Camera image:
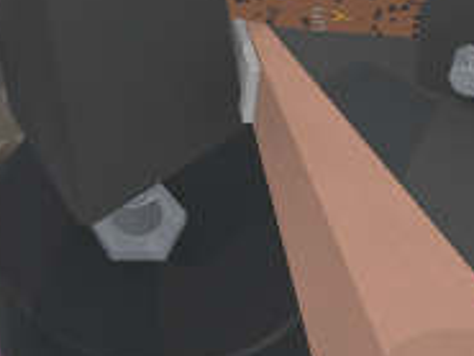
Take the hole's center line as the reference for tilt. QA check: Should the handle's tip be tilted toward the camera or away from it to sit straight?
The tip should be tilted 5.3° toward the camera.
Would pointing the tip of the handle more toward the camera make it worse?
No
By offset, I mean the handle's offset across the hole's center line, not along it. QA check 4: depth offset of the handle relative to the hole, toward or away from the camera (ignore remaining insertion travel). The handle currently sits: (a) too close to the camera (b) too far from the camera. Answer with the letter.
a
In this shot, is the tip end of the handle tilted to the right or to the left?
It's tilted to the right.
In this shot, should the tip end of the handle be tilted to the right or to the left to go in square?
It should be tilted to the left.
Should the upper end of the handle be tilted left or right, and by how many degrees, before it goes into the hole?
Right, 6.7 degrees
